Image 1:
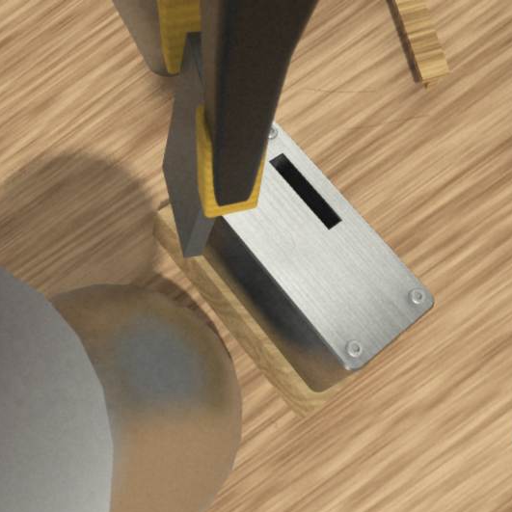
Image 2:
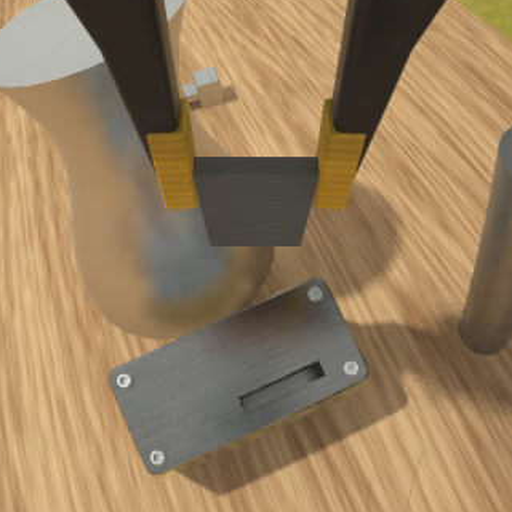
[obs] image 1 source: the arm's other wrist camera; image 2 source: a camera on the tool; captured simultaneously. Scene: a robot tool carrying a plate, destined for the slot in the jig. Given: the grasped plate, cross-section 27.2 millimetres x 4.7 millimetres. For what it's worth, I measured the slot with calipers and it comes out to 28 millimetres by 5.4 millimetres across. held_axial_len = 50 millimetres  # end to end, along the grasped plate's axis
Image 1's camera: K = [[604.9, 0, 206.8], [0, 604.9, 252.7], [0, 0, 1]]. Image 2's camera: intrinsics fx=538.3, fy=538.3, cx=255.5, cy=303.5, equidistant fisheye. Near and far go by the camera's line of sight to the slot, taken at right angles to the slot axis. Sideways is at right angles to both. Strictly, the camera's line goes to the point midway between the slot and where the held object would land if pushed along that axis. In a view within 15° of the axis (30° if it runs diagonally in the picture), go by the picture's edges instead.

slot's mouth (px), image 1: [305, 190]
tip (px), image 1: [180, 210]
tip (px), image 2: [255, 239]
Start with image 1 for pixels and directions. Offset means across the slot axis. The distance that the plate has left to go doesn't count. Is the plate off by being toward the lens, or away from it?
Toward the lens, 32.8 mm.
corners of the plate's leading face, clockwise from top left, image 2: [210, 232], [299, 232], [300, 246], [210, 246]
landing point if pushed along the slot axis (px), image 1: [174, 235]
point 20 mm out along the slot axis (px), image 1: [327, 155]
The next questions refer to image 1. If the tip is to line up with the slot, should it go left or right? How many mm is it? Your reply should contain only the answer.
29.8 mm right
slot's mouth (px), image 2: [282, 386]
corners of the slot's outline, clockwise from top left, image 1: [270, 161], [282, 154], [341, 219], [328, 228]
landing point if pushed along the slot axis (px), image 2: [255, 254]
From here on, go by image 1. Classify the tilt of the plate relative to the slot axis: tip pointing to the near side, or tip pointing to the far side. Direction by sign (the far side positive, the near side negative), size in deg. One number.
0
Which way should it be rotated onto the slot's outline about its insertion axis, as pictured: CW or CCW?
CCW
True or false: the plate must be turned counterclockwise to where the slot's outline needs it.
True
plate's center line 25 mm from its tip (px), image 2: [255, 208]
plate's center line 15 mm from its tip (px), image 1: [188, 181]
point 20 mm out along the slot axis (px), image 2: [286, 382]
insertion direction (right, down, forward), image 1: [-0.16, 0.40, 0.90]
